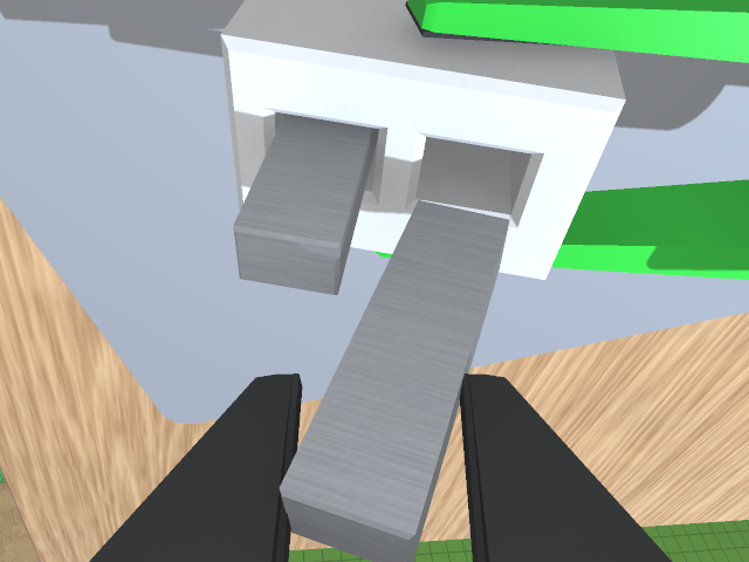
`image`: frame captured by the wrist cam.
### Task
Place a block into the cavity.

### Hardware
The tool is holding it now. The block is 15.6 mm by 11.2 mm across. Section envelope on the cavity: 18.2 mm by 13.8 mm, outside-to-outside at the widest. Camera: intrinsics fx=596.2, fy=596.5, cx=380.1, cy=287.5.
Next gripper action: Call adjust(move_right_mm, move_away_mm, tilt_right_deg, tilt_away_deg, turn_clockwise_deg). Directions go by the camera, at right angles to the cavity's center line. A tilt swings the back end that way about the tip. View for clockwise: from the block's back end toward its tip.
adjust(1.1, -4.7, 11, 2, 5)
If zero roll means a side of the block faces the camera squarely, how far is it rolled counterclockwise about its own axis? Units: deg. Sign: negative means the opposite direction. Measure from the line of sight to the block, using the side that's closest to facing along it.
10
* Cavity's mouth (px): [470, 183]
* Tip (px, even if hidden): [460, 233]
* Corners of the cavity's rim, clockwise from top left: [425, 141], [532, 159], [511, 220], [414, 204]
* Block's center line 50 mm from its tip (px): [361, 493]
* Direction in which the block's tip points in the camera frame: [0.32, -0.68, 0.66]
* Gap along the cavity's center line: 8.2 mm
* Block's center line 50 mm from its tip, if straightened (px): [439, 516]
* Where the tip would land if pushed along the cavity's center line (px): [462, 203]
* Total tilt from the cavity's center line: 11°
